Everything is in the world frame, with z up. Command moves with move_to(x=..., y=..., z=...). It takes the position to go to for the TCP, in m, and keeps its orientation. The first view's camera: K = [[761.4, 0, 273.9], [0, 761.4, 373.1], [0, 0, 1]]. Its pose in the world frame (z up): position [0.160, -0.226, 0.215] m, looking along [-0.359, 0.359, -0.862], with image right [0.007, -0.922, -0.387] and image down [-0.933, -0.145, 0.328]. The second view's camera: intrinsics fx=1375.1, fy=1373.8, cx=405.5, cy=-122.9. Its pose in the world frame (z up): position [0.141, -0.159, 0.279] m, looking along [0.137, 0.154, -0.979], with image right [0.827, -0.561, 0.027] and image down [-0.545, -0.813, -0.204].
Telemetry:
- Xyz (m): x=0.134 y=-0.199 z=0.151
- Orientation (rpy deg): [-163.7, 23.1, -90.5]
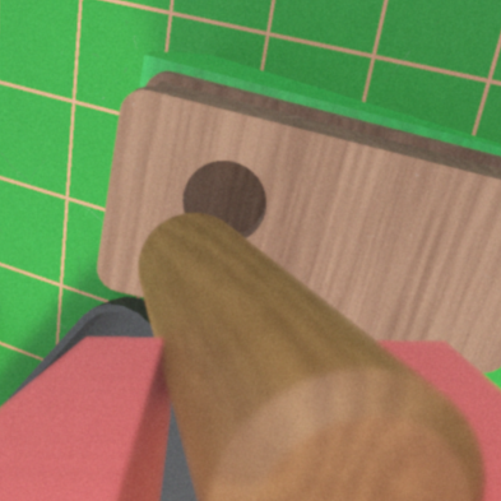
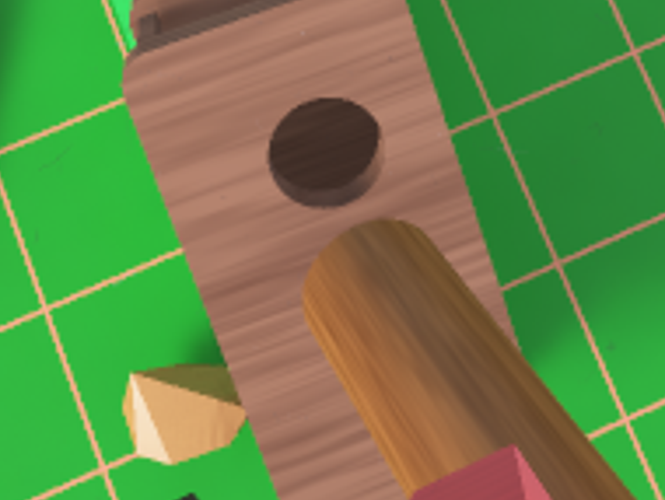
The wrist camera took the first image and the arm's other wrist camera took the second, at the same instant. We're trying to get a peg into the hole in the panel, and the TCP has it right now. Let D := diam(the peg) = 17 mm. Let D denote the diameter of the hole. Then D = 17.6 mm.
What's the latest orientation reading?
[-163.7, 23.1, -90.5]
